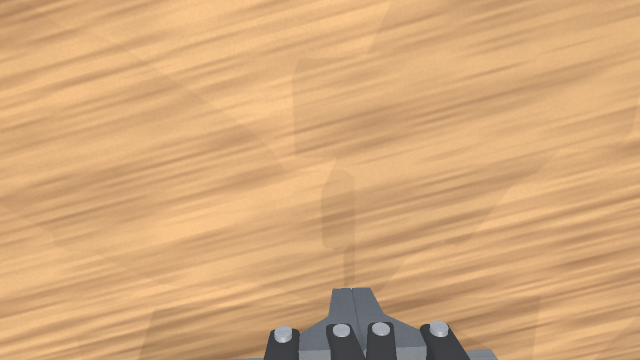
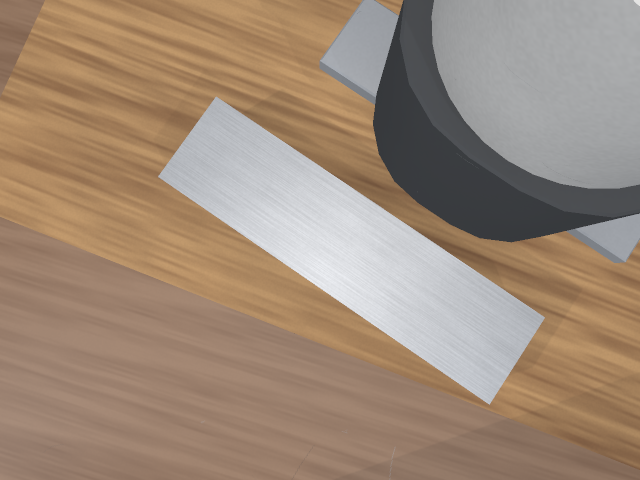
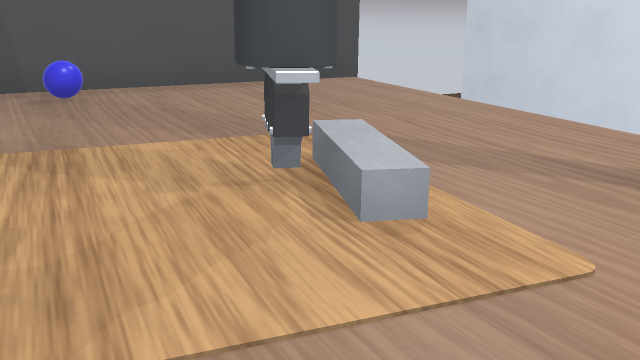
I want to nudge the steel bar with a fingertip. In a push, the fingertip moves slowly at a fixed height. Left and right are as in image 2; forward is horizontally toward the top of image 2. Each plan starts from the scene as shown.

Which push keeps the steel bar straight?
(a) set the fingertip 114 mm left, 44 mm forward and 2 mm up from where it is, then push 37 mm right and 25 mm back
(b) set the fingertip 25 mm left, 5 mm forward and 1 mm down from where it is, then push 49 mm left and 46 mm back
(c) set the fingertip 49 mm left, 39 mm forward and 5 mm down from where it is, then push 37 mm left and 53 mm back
(a)

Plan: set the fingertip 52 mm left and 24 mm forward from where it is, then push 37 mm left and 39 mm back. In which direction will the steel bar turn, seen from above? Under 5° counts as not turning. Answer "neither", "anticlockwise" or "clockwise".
anticlockwise
